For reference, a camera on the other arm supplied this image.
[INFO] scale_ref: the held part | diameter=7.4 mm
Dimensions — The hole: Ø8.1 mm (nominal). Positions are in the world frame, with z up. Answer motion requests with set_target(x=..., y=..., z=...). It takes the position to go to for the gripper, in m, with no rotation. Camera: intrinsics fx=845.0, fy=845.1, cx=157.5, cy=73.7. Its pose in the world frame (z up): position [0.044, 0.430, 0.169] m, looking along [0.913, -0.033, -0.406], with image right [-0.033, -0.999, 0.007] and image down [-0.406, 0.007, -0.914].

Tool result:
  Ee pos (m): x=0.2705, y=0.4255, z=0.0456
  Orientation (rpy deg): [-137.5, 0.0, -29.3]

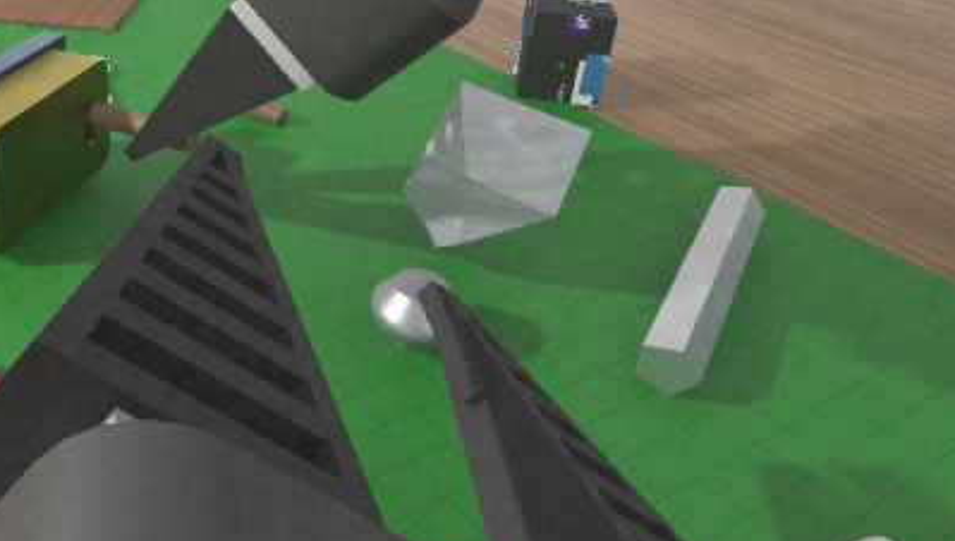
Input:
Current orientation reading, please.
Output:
[-137.5, 0.0, -29.3]
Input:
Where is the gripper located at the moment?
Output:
x=0.2705, y=0.4255, z=0.0456
